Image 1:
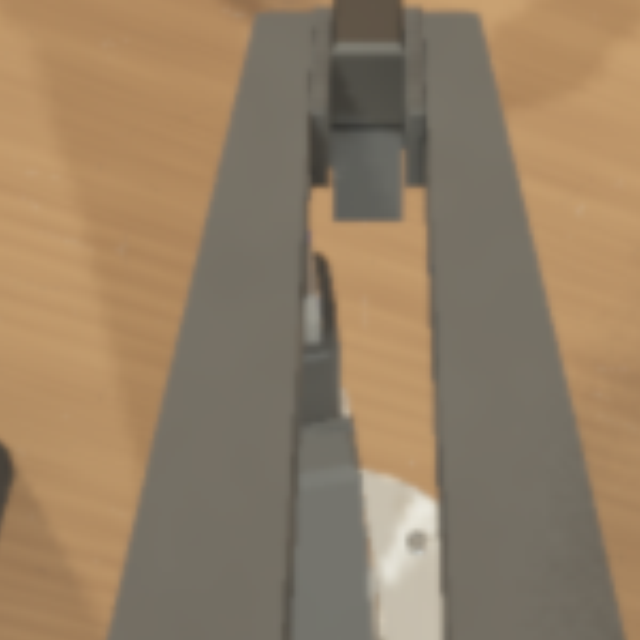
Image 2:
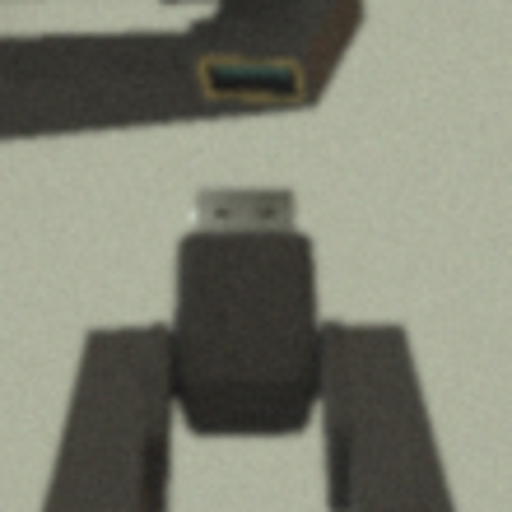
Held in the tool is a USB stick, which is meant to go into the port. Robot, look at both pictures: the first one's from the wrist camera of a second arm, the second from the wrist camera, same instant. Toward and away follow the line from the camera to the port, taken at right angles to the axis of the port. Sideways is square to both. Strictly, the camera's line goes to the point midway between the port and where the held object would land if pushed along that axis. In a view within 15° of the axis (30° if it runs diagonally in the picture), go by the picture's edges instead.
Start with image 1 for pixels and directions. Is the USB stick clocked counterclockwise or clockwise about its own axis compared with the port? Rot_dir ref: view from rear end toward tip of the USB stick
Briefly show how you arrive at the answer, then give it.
Across its tip, its midline runs from [278, 259] to [314, 254]
Matched to the port, that would run from [278, 257] to [314, 257]
So it's rolled about 9° clockwise
Answer: Clockwise
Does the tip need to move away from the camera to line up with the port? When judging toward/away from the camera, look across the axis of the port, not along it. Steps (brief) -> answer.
Image 1: tip at [296, 257], port at [367, 179]
Image 2: tip at [244, 203], port at [251, 79]
Let g be the gap along the axis, d the offset away from image 1's camera, and s the offset to the right in image 1
s ≈ -8.9 mm
In image 1 it looks 9.6 mm out along the axis: 0.8 g - 0.61 d - 0.02 s = 9.6
In image 2 it looks 7.2 mm across the axis (right is positive): 0.83 d - 0.56 s = 7.2
Solving: g = 13.8 mm, d = 2.7 mm
Answer: No
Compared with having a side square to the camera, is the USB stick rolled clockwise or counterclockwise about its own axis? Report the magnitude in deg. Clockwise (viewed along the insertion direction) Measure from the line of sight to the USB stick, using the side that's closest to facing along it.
3° clockwise
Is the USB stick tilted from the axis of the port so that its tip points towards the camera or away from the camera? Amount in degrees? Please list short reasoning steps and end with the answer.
Tip at [296, 257]
30 mm back along its center line: [304, 367]
If it were straight, that would be at [300, 430]
The difference has a component of 54.1 px away from the camera
At about 5.36 px/mm, that's 54.1 / 5.36 = 10.1 mm
Its rear end leans asin(10.1 / 30) = 20° that way, so its tip points towards the camera
Answer: 20° towards
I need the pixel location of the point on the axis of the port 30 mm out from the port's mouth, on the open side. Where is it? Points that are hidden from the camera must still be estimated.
[367, 366]
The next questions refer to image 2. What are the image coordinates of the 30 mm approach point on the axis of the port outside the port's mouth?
[164, 219]
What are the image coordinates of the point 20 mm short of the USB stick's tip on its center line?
[245, 303]
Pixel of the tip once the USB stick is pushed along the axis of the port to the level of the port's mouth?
[280, 140]
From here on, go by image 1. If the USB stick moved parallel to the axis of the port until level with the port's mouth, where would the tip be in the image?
[294, 168]
